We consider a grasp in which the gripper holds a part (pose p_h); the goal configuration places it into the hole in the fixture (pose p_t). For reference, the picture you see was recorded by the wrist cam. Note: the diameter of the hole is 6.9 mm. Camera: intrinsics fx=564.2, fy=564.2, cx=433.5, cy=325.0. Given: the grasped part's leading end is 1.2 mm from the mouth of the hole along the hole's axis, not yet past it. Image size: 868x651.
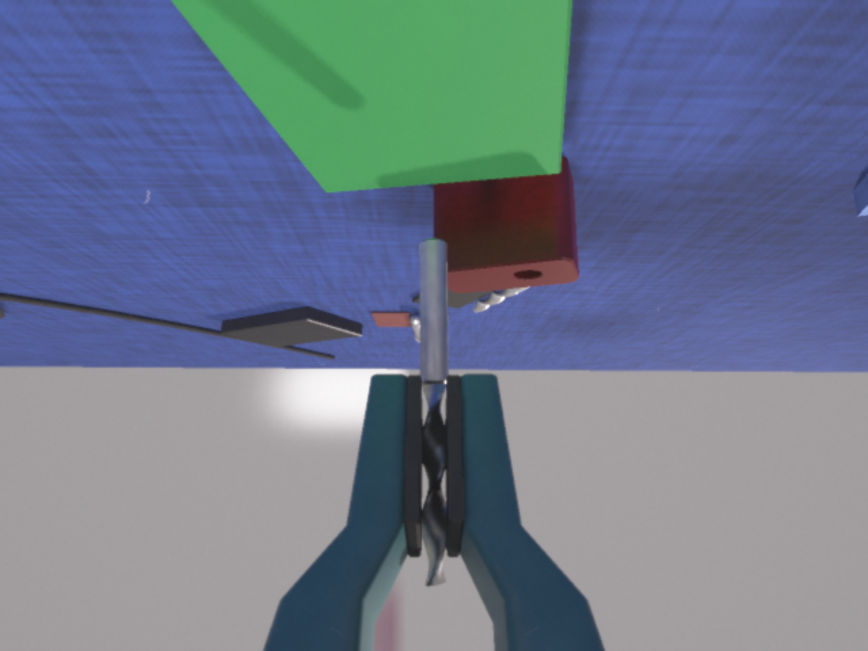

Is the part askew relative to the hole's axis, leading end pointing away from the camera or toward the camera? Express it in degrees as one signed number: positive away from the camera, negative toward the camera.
-1

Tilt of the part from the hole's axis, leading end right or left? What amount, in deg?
Left, 1°

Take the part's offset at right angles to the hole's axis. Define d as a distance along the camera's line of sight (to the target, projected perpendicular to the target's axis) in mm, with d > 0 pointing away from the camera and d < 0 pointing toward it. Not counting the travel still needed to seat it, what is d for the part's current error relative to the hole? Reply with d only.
-26.7

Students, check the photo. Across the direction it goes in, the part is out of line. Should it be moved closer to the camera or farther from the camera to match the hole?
Farther
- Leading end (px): [433, 242]
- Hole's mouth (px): [527, 275]
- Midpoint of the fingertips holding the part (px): [434, 401]
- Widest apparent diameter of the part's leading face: 22 px
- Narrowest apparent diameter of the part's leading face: 8 px
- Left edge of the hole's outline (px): [513, 275]
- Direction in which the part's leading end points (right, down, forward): [-0.01, -0.98, 0.22]
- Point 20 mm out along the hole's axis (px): [530, 355]
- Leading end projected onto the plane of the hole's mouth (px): [433, 236]
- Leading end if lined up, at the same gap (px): [527, 279]
